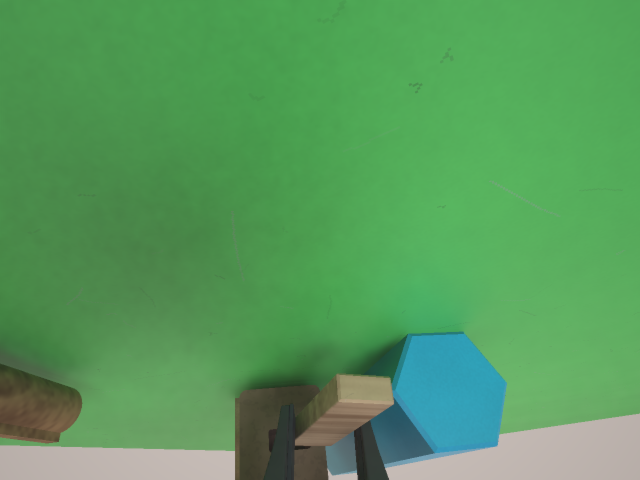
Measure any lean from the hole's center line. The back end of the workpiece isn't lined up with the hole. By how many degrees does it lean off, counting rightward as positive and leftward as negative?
+9.7°

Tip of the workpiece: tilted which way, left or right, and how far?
9.7° to the left

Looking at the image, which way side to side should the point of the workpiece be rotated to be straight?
Right

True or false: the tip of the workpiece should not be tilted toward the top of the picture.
False

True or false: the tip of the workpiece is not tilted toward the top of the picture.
True

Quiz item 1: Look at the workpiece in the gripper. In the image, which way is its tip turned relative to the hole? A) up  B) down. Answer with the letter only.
B

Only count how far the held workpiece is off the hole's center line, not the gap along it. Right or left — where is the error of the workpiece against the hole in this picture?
Right

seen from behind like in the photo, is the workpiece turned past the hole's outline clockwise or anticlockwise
clockwise

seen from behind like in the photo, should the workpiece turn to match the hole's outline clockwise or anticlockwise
anticlockwise

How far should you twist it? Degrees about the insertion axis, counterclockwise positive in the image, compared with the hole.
+4.8

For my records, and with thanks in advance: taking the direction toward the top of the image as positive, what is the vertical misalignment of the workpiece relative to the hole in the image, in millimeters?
-0.8 mm
